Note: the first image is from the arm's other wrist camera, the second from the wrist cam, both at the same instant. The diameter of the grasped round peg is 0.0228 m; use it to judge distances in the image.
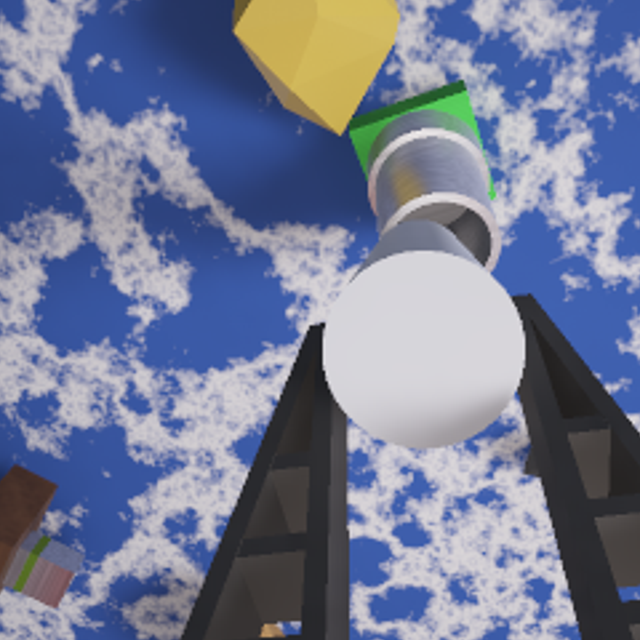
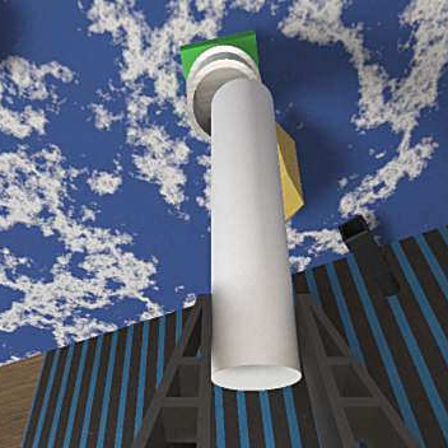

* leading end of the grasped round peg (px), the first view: (418, 267)
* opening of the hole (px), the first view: (439, 248)
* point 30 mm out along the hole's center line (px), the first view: (452, 319)
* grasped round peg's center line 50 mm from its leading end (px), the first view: (419, 293)
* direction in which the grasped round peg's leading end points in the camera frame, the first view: [0.08, -0.19, 0.98]
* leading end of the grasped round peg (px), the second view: (242, 108)
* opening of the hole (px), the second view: (225, 105)
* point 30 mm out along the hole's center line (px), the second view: (227, 123)
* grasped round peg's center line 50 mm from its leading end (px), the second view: (247, 215)
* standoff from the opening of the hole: 6.9 mm
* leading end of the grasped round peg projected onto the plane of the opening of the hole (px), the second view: (241, 104)
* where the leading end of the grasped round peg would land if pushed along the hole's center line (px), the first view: (416, 252)
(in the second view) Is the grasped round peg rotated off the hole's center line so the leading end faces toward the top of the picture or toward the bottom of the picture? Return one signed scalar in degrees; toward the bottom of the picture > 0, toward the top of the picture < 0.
-27
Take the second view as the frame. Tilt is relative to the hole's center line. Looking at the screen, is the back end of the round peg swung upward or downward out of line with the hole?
downward
